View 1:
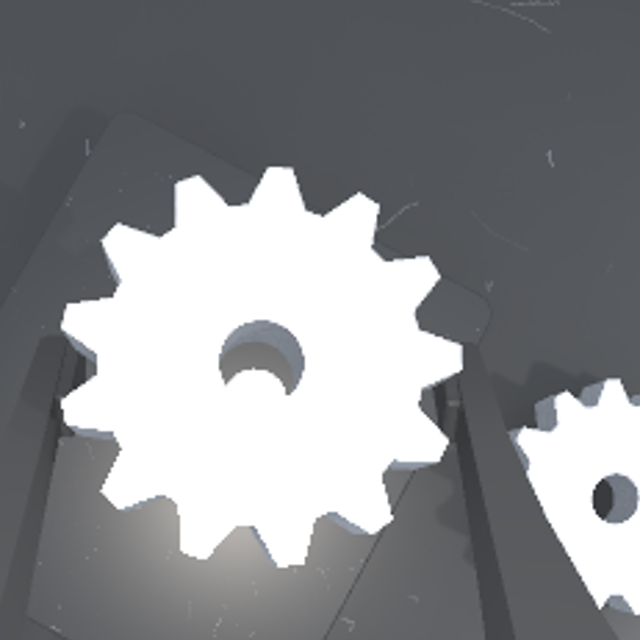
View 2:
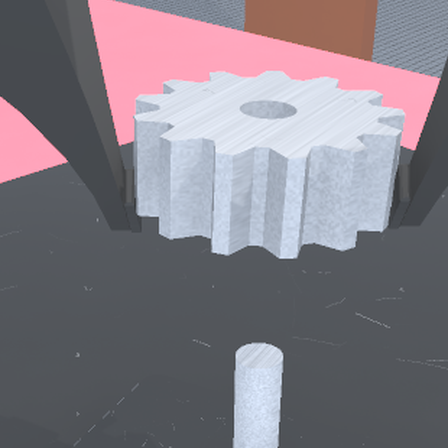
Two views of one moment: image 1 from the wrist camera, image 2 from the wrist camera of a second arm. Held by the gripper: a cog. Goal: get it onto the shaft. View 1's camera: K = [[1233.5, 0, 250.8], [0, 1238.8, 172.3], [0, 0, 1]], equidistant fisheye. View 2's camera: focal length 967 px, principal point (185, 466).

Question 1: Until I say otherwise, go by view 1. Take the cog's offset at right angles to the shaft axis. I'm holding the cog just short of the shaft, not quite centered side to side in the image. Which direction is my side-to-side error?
Leftward.
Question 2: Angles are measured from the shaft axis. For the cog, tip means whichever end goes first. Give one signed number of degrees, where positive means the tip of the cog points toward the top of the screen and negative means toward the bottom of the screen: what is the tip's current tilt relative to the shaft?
-2
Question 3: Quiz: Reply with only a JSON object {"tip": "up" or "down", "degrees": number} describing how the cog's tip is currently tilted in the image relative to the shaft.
{"tip": "down", "degrees": 2}
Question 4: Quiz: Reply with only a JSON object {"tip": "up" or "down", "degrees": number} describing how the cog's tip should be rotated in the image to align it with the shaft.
{"tip": "up", "degrees": 2}
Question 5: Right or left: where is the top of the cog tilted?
right
